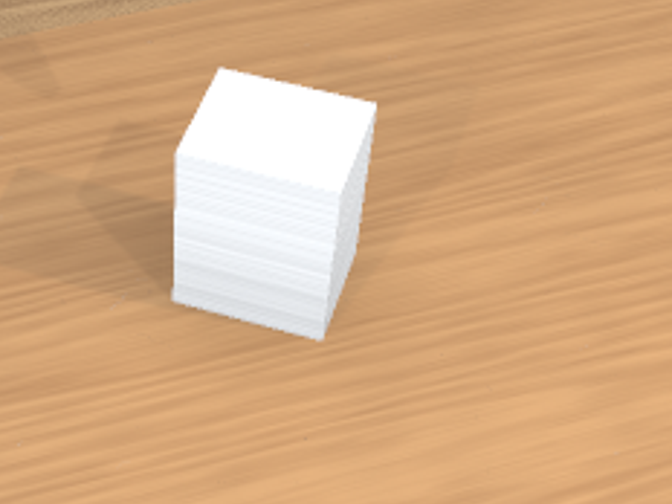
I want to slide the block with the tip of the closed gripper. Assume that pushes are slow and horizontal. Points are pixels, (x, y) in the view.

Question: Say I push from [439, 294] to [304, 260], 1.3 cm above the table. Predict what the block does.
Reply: It slides along with almost no turn.
